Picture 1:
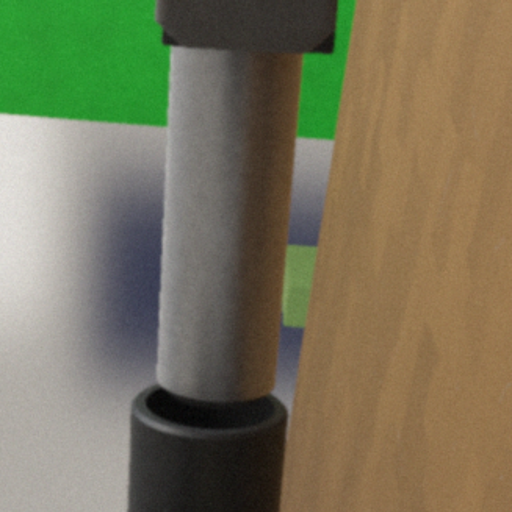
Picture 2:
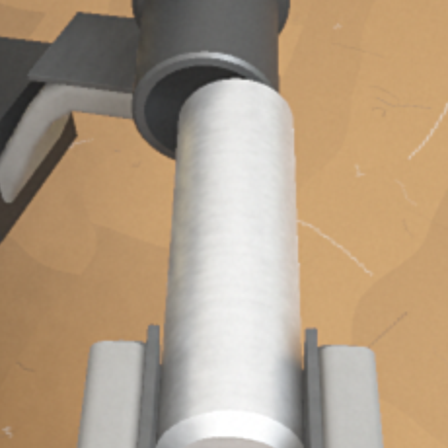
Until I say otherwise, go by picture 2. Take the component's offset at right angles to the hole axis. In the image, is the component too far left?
No
